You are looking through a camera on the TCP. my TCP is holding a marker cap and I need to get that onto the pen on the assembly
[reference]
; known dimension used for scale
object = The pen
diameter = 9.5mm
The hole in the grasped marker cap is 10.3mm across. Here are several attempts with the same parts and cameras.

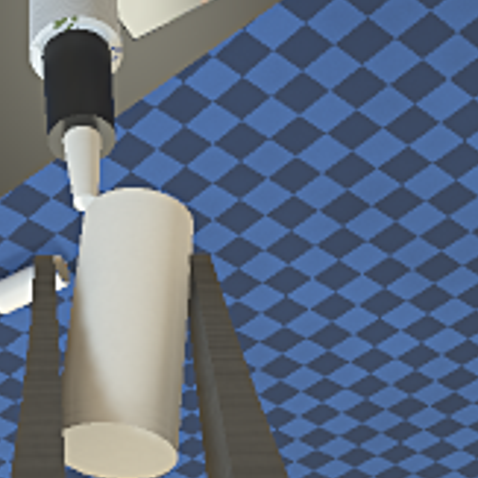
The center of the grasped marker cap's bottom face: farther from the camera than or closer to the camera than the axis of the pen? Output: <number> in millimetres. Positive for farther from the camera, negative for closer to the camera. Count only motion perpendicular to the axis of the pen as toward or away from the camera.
+1.2
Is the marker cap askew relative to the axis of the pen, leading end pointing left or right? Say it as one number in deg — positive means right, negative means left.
+9
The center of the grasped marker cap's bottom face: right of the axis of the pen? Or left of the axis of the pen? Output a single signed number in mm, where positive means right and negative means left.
+6.0
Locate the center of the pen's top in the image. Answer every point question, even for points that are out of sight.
(86, 203)

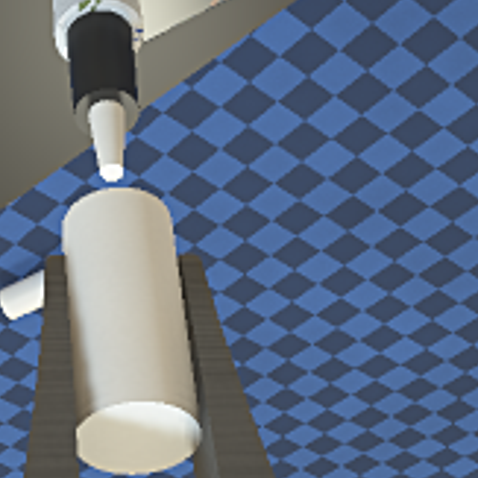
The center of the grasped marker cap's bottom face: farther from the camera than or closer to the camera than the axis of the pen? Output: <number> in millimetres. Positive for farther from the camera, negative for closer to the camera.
0.0
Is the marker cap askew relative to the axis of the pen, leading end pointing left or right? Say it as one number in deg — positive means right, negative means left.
0
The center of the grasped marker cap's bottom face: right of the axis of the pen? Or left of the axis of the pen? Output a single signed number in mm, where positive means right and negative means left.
0.0
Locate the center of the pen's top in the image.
(112, 172)

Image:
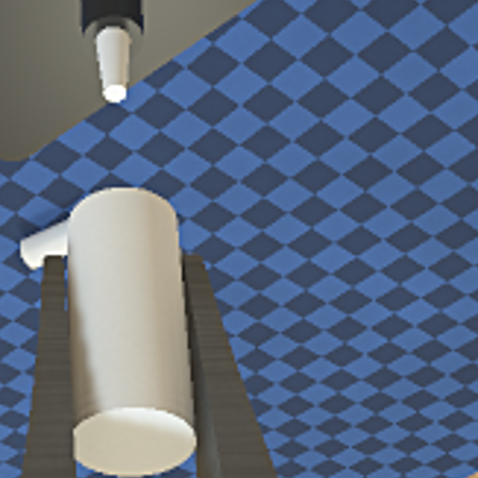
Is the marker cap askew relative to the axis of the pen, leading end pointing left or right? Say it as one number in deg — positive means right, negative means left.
0
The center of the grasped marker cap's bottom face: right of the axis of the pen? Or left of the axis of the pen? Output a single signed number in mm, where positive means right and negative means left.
+0.2
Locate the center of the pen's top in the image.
(115, 93)

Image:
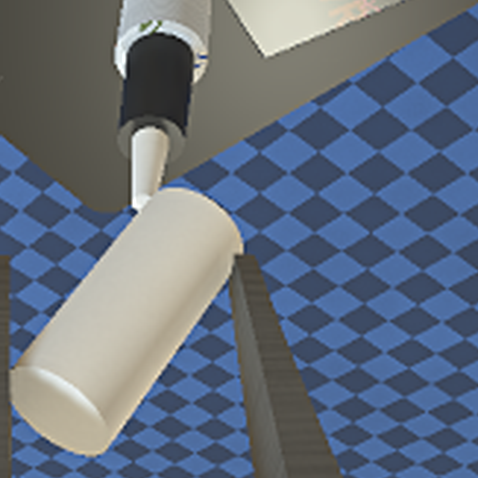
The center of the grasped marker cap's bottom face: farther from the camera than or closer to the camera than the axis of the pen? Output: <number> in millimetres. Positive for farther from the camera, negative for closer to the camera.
+0.5
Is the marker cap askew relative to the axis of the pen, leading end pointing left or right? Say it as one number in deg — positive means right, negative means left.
+25
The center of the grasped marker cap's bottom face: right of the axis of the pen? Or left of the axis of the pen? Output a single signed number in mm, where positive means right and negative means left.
+6.4
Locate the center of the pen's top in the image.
(143, 203)

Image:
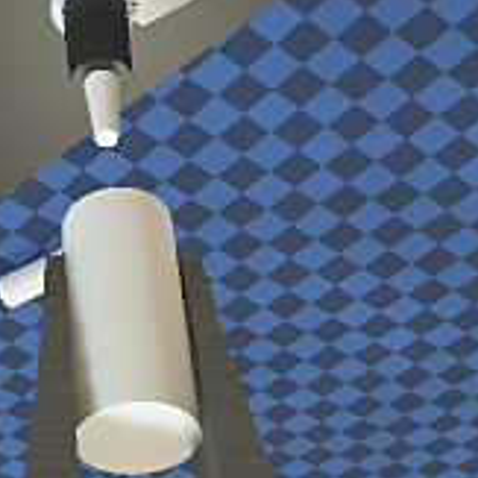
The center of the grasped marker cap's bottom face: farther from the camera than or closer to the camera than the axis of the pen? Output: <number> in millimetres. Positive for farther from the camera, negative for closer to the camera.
+0.2
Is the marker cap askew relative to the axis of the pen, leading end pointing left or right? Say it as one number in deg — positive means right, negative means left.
0
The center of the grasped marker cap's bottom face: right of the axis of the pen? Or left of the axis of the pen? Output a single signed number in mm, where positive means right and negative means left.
+0.2
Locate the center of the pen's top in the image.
(106, 138)
